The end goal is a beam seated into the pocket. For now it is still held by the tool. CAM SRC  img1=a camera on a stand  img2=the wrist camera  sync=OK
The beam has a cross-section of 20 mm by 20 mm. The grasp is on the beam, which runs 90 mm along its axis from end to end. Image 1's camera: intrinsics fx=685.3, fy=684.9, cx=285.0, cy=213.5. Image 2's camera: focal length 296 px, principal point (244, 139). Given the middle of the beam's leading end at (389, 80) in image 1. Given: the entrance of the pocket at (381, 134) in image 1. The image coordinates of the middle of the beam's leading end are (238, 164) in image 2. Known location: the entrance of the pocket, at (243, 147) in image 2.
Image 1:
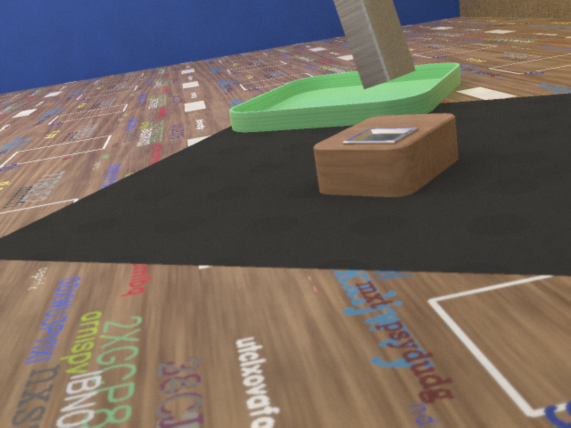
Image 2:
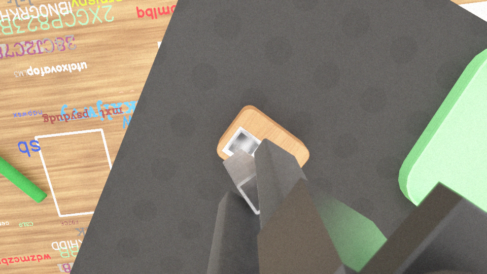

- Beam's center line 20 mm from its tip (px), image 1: (376, 41)
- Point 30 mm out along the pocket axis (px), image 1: (374, 76)
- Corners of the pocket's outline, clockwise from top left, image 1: (354, 139), (372, 129), (407, 129), (390, 139)
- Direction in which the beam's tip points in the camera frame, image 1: [0.34, 0.93, 0.14]
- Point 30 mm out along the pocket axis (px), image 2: (243, 158)
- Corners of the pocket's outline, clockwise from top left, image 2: (241, 132), (259, 145), (245, 162), (227, 150)
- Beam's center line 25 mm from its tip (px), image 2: (243, 169)
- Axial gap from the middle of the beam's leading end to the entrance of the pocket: 27.4 mm
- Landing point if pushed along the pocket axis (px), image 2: (239, 154)
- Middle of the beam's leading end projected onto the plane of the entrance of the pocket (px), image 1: (395, 133)
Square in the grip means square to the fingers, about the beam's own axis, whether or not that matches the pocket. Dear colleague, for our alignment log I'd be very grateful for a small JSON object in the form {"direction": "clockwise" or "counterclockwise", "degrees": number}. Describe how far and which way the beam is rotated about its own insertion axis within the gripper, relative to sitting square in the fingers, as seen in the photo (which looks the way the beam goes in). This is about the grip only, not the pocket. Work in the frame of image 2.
{"direction": "clockwise", "degrees": 24}
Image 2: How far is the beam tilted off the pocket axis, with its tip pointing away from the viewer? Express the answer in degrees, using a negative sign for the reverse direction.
12
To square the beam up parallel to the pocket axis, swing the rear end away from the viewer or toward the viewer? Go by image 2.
Away
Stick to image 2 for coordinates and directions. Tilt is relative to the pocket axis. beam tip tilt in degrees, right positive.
-9
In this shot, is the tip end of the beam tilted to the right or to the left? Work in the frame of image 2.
It's tilted to the left.
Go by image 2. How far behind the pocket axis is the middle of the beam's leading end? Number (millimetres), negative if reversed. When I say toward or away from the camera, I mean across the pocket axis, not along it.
6.8
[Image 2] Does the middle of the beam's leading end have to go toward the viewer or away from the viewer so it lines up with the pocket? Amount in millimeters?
Toward, 6.8 mm
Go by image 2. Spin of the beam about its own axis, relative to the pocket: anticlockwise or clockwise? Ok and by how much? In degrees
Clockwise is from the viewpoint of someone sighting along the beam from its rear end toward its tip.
Clockwise, 20°
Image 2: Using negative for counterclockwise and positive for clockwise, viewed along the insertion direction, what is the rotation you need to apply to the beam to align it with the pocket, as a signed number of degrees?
-20°
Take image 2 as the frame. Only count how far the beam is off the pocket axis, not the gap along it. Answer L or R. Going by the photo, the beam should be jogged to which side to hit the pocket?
R
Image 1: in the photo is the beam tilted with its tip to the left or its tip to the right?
right
